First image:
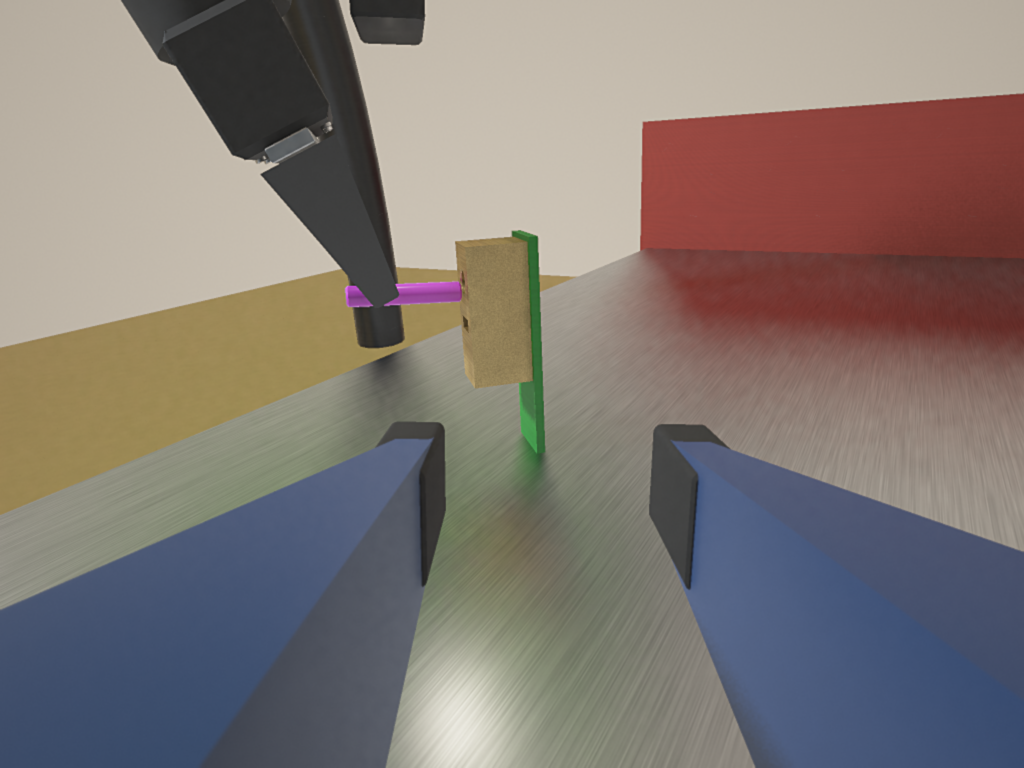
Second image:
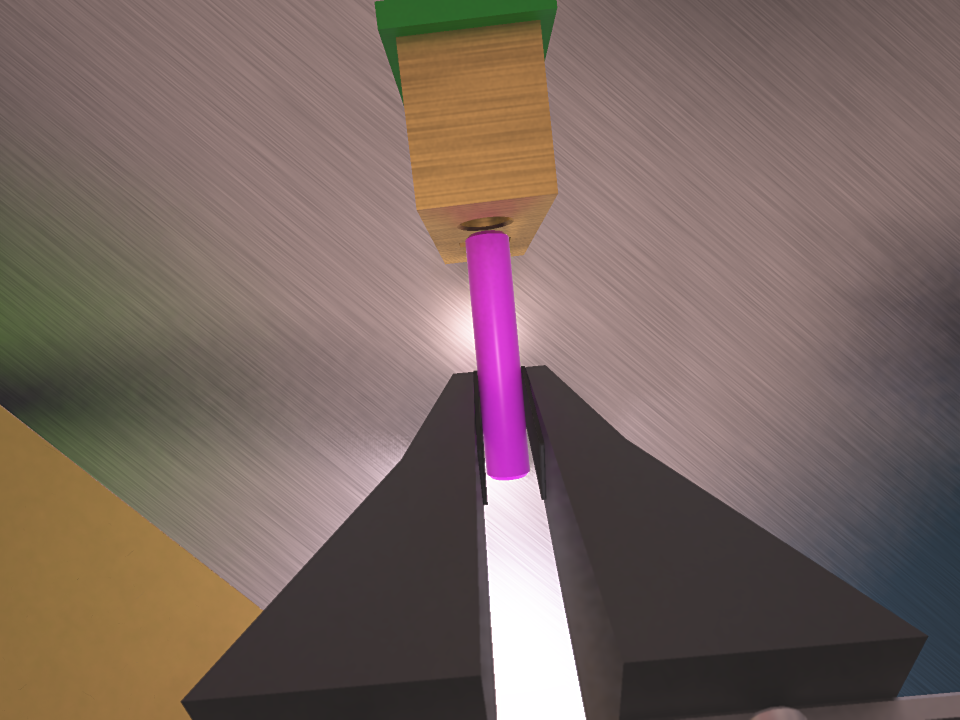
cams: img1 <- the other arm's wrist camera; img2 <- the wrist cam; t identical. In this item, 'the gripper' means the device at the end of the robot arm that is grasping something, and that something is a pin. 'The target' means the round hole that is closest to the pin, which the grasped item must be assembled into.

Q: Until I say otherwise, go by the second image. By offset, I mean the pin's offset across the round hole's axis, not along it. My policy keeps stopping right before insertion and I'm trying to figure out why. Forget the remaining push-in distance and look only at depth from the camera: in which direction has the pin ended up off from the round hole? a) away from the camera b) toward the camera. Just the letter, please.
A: a
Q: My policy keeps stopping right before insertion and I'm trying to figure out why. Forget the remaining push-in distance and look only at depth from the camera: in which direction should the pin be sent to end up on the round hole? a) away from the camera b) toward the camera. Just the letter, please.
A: b
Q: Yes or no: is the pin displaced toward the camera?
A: No
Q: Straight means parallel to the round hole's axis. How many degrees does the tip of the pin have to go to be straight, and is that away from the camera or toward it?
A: 2.9°, toward the camera
